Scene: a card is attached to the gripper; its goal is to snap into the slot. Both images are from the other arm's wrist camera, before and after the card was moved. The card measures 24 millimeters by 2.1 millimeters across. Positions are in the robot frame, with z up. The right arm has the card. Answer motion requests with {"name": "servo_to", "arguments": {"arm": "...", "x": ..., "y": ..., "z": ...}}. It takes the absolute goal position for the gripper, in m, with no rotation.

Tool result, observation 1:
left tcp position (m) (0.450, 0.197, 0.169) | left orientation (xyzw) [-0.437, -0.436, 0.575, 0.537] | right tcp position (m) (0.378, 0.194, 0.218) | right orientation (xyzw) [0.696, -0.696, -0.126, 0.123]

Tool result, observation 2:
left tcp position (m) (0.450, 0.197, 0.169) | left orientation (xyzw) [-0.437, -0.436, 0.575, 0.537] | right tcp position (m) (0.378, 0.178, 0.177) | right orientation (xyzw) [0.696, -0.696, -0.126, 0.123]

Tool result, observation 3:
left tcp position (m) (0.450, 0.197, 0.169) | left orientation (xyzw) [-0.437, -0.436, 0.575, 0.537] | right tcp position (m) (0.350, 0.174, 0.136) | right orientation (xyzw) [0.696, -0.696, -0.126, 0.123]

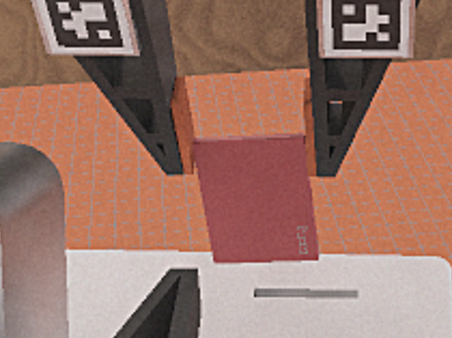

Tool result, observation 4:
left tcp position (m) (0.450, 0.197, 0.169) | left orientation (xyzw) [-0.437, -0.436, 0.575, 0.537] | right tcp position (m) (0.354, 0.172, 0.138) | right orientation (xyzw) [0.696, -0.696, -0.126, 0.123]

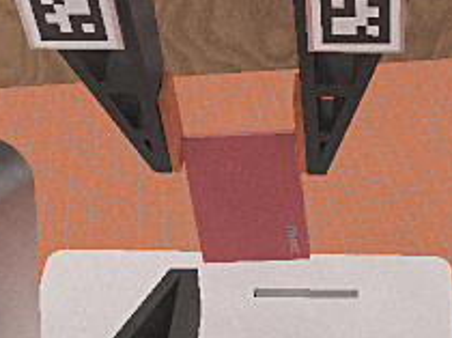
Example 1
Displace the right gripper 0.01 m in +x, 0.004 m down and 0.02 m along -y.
{"name": "servo_to", "arguments": {"arm": "right", "x": 0.364, "y": 0.152, "z": 0.134}}
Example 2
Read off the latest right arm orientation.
[0.696, -0.696, -0.126, 0.123]
